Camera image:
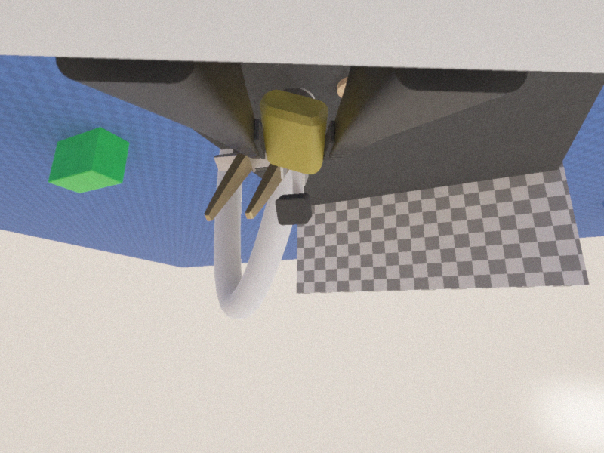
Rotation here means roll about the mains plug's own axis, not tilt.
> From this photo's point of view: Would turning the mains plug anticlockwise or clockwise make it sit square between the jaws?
Anticlockwise
